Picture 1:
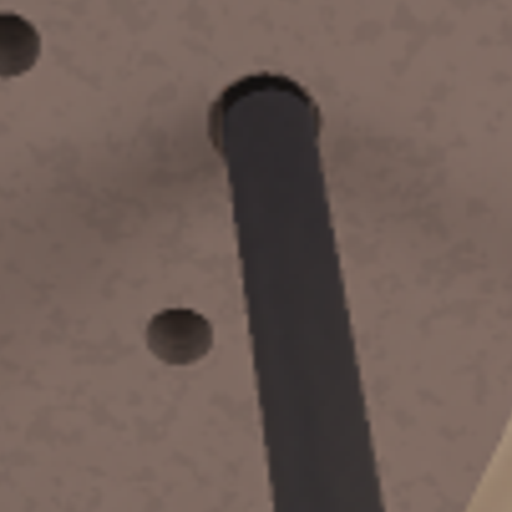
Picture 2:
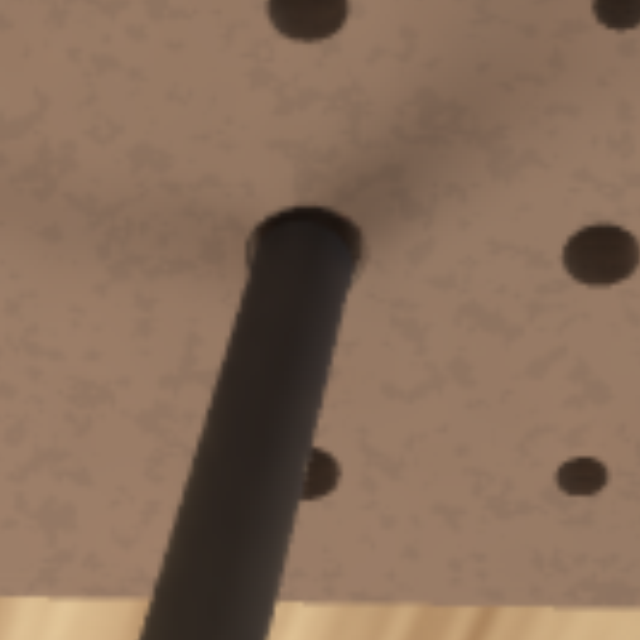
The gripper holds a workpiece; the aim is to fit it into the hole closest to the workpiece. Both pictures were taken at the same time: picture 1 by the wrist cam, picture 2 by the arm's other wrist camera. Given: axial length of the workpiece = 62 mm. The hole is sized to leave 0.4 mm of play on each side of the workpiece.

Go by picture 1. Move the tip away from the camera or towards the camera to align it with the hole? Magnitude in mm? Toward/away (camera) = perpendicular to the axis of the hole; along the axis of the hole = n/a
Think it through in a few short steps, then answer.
Picture 1: tip at (267,126), hole at (263,122)
Picture 2: tip at (303,264), hole at (305,254)
Let g be the gap along the axis, d the offset away from picture 1's camera, and s the offset to the right in picture 1
s ≈ 0.2 mm
In picture 1 it looks 0.2 mm out along the axis: 0.48 g + 0.88 d = 0.2
In picture 2 it looks 0.6 mm out along the axis: 0.6 g - 0.76 d + 0.27 s = 0.6
Solving: g = 0.7 mm, d = -0.2 mm
=> Away, 0.2 mm

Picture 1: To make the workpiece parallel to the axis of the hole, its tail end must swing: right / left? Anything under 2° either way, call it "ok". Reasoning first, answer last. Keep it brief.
Tip at (267,126)
30 mm back along its center line: (321,462)
If it were straight, that would be at (276,389)
The difference has a component of 43.1 px right
At about 18.16 px/mm, that's 43.1 / 18.16 = 2.4 mm
Its tail end leans asin(2.4 / 30) = 5° that way, so its tip points left
=> Left

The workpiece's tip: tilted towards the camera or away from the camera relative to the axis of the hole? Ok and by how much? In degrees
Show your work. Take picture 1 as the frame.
Tip at (267,126)
30 mm back along its center line: (321,462)
If it were straight, that would be at (276,389)
The difference has a component of 80.1 px away from the camera
At about 14.85 px/mm, that's 80.1 / 14.85 = 5.4 mm
Its tail end leans asin(5.4 / 30) = 10° that way, so its tip points towards the camera
=> Towards, 10°

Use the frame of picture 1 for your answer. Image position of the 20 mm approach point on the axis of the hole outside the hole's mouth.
(268,286)

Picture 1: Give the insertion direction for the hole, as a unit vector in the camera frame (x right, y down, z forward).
[0.01, -0.49, 0.87]

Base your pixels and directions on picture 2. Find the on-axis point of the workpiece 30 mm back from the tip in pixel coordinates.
(229,542)

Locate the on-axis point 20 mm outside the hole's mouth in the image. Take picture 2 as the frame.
(310,471)

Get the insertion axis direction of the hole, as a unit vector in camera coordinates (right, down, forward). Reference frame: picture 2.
[0.10, -0.56, 0.82]

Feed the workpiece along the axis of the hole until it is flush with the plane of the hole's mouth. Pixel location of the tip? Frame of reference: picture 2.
(302,257)

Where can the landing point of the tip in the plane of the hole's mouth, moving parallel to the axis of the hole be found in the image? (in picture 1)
(267,120)

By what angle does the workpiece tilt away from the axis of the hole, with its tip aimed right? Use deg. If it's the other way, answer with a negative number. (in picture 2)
8

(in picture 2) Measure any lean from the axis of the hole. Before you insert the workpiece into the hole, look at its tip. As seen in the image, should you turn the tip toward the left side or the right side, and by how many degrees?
The left side, 8 degrees
